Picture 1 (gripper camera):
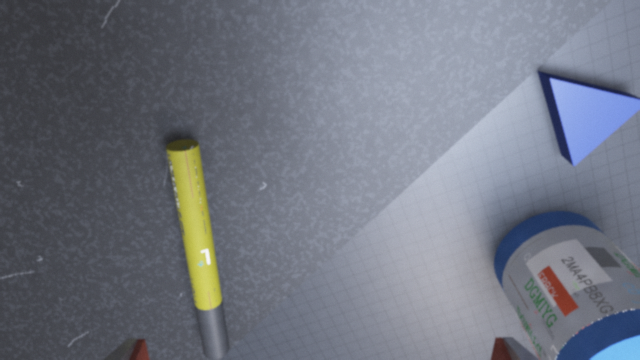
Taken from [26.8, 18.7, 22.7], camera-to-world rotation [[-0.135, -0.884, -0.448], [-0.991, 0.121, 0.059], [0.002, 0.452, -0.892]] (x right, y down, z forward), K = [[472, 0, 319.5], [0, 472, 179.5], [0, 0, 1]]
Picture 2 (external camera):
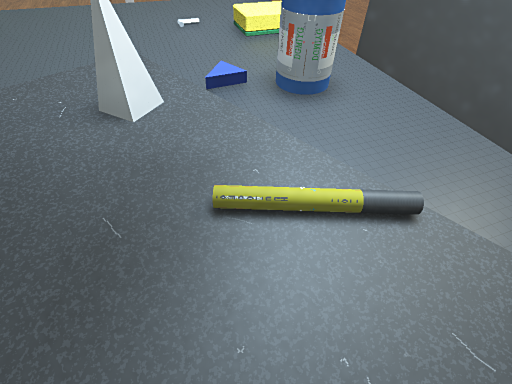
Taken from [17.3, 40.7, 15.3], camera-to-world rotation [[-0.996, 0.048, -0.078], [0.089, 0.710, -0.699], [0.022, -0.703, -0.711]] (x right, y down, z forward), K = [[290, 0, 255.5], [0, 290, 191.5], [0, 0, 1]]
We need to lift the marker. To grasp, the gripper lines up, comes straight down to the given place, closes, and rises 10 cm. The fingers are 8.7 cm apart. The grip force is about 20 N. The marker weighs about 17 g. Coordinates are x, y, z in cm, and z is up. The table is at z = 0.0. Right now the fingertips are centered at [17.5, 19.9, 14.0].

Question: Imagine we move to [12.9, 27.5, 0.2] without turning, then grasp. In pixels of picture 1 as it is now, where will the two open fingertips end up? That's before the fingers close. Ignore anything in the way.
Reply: [121, 236] and [274, 235]

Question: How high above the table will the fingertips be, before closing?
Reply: 0.2 cm

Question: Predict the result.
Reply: It's held firmly, and lifts cleanly.

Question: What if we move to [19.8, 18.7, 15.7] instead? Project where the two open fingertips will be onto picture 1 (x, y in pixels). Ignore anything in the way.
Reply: [145, 332] and [583, 330]

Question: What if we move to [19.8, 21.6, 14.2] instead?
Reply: [45, 297] and [423, 295]

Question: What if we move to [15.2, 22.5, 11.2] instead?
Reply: [122, 346] and [385, 345]
